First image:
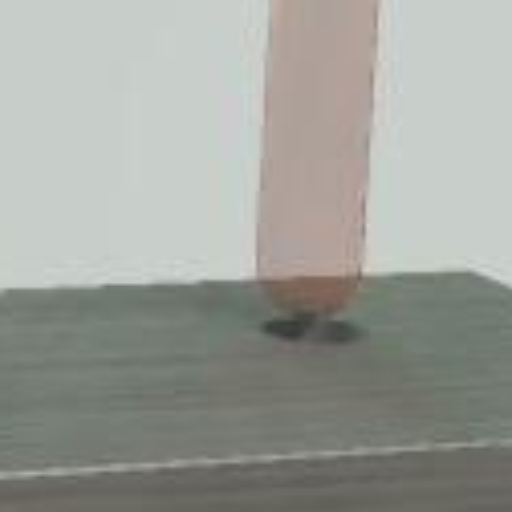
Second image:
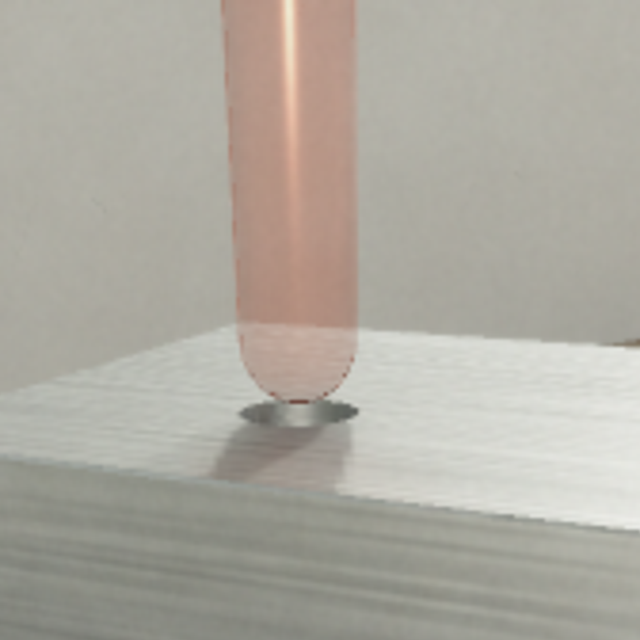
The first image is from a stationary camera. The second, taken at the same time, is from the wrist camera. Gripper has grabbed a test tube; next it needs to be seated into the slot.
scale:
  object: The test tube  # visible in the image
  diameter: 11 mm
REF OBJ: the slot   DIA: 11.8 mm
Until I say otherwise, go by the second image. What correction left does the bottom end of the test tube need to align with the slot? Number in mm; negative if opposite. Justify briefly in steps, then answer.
Tip at (299,402), slot at (298,412)
Gap along the axis ≈ 1.2 mm
Pushed straight in, it lands at (299,415)
Its miss has a component of 1.0 px right
Scale that way ≈ 10.37 px/mm
Offset = 1.0 / 10.37 = 0.1 mm
Final answer: 0.1
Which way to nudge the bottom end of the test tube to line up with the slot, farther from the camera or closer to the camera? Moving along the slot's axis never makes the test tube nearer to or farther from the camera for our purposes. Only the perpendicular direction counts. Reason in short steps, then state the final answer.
The second image: tip at (299,402), slot at (298,412)
The first image: tip at (305,316), slot at (316,330)
Let g be the gap along the axis, d the offset away from the second image's camera, and s the offset to the right in the second image
s ≈ 0.1 mm
In the second image it looks 0.9 mm out along the axis: 0.98 g + 0.2 d = 0.9
In the first image it looks -1.2 mm across the axis (right is positive): 0.83 d - 0.55 s = -1.2
Solving: g = 1.2 mm, d = -1.4 mm
Final answer: Farther
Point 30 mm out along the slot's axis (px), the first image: (335,40)
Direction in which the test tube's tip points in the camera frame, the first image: [-0.07, 0.97, 0.24]
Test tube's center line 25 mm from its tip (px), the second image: (290,84)
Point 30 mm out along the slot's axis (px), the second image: (285,28)
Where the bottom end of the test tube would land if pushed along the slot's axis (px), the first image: (304,328)
